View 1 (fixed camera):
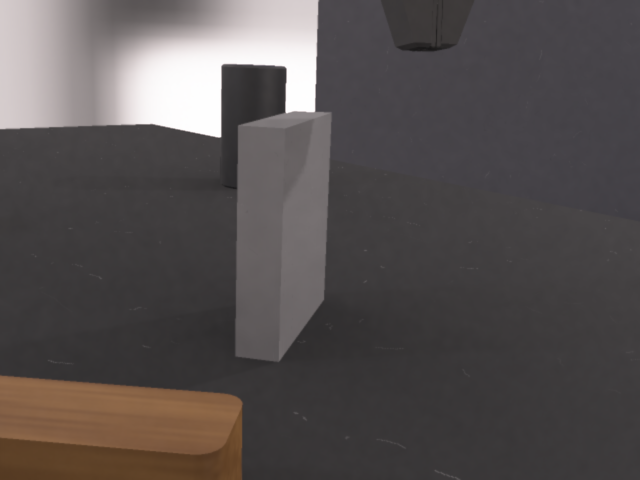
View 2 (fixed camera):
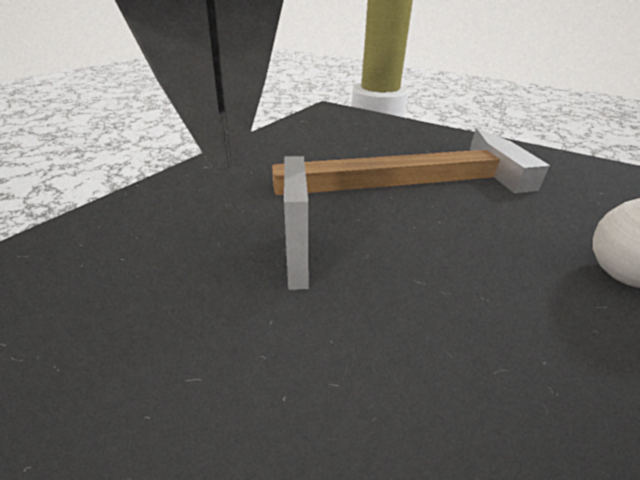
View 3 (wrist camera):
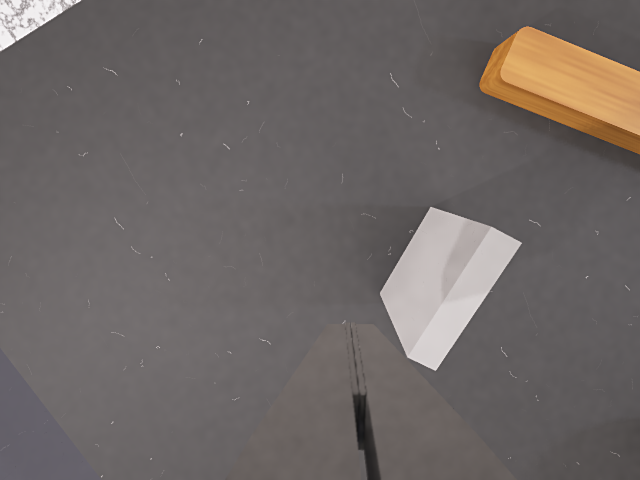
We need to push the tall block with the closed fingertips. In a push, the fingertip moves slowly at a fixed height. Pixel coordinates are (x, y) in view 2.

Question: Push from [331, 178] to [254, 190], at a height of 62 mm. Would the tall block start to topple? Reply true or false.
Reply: true
